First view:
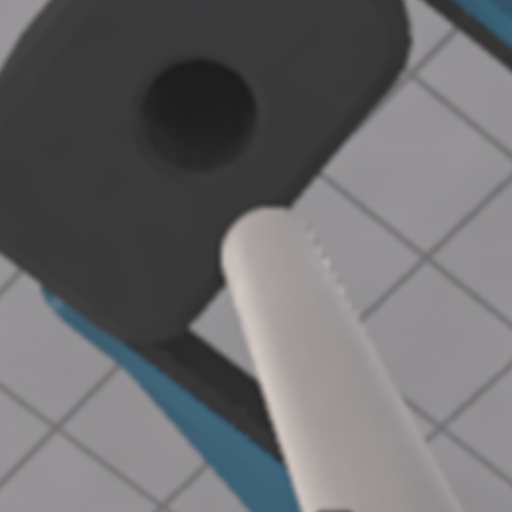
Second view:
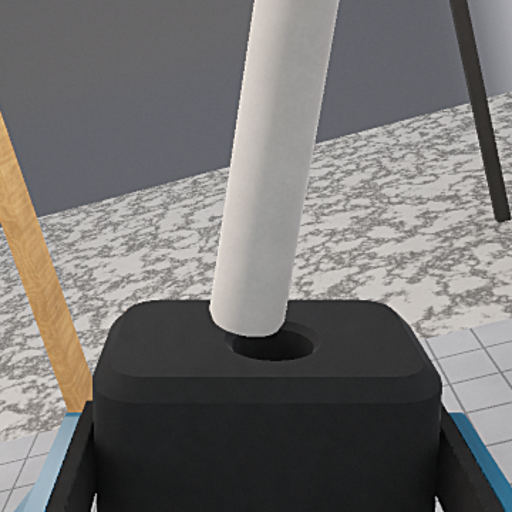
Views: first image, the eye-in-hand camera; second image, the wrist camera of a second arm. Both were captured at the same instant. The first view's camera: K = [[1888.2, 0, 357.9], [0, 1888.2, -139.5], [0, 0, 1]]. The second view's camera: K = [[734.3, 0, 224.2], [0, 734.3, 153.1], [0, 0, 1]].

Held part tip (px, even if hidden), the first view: (269, 252)
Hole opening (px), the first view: (199, 118)
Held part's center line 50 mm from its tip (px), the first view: (349, 441)
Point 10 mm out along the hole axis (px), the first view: (194, 147)
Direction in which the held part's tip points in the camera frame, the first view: [-0.16, -0.06, 0.99]
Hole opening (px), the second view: (272, 339)
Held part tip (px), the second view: (245, 320)
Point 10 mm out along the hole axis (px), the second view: (273, 271)
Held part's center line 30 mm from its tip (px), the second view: (284, 77)
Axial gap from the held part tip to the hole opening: 8.1 mm
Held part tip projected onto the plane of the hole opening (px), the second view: (245, 381)
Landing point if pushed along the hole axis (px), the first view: (270, 224)

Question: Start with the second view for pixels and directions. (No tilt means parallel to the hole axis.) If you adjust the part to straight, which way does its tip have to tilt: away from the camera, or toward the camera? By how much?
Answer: Toward the camera, 2.1 degrees

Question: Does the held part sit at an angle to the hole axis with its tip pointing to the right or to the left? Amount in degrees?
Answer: Left, 8.1°

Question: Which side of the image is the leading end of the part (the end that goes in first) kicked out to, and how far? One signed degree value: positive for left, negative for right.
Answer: 8.1°

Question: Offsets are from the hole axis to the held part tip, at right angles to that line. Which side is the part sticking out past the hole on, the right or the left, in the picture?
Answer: left

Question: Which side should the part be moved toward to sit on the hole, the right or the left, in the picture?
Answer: right

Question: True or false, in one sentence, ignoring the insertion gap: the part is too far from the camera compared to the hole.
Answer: False, it is not too far from the camera.

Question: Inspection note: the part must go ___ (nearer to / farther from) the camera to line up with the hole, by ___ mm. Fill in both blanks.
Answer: Farther from, 12.7 mm
